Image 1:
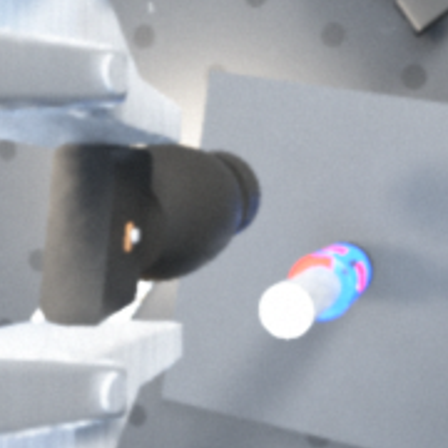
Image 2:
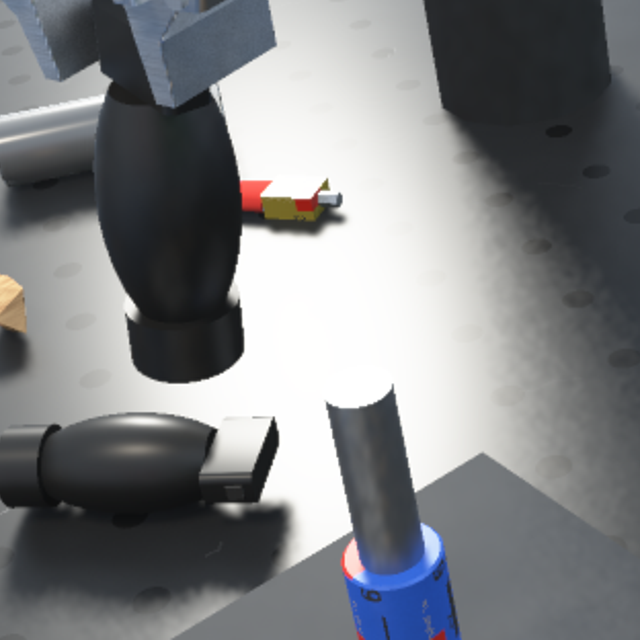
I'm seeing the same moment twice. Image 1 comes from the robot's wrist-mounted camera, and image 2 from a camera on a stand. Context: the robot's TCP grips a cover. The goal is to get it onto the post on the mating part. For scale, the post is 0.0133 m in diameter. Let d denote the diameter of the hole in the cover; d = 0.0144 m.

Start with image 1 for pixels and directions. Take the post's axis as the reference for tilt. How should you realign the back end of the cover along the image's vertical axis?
Tilt it up
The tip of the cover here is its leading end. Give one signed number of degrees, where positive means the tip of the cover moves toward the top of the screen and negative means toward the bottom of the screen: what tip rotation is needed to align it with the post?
-5.7
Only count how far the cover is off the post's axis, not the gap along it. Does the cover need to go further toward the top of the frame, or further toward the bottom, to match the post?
Further toward the bottom
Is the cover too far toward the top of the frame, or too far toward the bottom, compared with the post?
Too far toward the top
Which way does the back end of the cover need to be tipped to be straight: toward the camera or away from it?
The back end needs to be tipped away from the camera.
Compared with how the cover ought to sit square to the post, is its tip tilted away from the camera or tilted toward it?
Away from the camera
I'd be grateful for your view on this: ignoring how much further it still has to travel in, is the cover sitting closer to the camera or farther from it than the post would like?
farther
